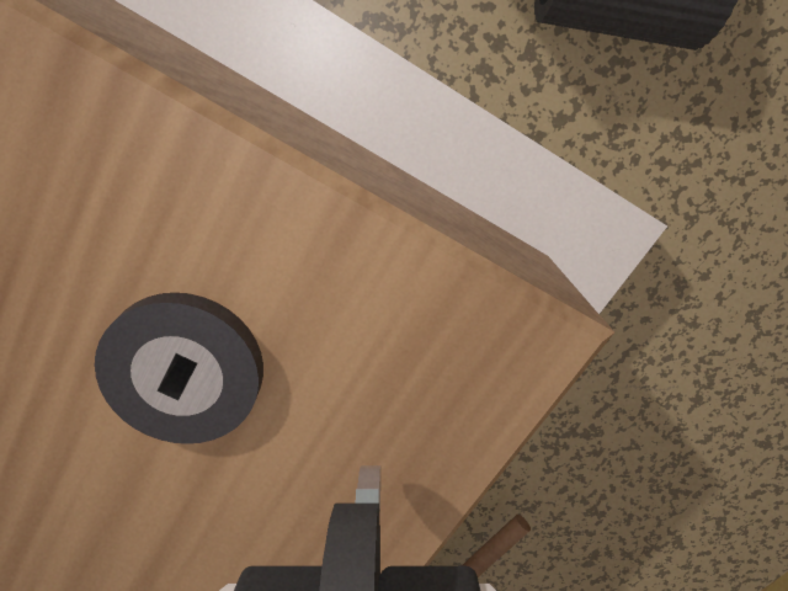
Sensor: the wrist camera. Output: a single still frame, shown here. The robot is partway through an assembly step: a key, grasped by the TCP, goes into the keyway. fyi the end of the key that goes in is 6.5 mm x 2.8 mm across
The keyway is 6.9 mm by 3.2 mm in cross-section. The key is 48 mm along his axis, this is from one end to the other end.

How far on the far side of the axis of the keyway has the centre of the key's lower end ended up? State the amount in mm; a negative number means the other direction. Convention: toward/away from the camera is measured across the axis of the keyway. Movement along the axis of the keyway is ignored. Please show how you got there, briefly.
Leading end at (371, 471), keyway at (177, 377)
Gap along the axis ≈ 2.3 mm
Pushed straight in, it lands at (371, 461)
Its miss has a component of 33.3 px away from the camera
Scale that way ≈ 5.9 px/mm
Offset = 33.3 / 5.9 = 5.6 mm
=> +5.6
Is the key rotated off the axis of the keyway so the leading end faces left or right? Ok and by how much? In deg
Right, 5 degrees
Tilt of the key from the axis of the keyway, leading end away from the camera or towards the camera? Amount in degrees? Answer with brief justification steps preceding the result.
If it were straight, the key would be seen about 39° from end-on
It's seen about 25° from end-on
Its back end leans 39 - 25 = 14° towards the camera, so its leading end points away from the camera
=> Away, 14 degrees
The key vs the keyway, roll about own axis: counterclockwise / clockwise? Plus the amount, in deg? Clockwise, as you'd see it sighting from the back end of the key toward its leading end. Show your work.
Across its leading end, its midline runs from (361, 471) to (380, 471)
Matched to the keyway, that would run from (362, 467) to (379, 476)
So it's rolled about 30° counterclockwise
=> Counterclockwise, 30 degrees
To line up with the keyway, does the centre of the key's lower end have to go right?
No
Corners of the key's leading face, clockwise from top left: (361, 465), (380, 465), (380, 478), (361, 478)
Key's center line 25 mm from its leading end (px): (361, 580)
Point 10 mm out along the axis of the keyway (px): (149, 419)
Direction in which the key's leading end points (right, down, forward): [0.00, -0.13, 0.99]
